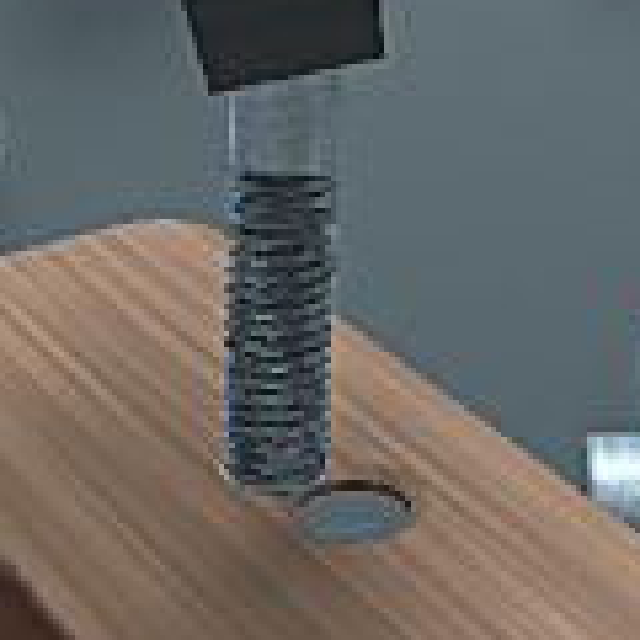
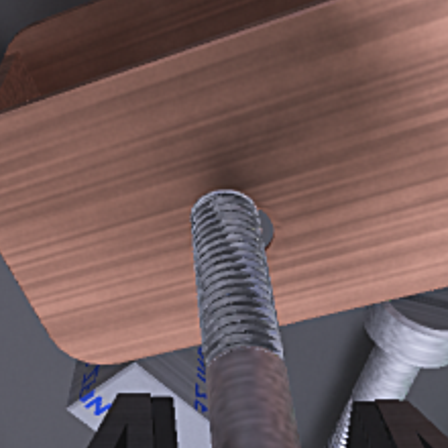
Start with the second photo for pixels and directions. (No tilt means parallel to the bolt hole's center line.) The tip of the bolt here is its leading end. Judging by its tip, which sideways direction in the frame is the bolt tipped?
Left
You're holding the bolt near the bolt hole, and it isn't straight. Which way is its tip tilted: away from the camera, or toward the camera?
toward
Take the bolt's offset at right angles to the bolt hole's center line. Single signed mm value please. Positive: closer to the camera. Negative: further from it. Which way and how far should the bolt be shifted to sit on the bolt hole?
-7.6
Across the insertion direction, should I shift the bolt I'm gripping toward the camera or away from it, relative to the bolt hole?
I should shift it away from the camera.
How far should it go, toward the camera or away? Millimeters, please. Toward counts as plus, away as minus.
-7.6 mm
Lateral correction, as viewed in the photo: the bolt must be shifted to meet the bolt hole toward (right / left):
Right
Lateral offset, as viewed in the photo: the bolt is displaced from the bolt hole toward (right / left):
Left
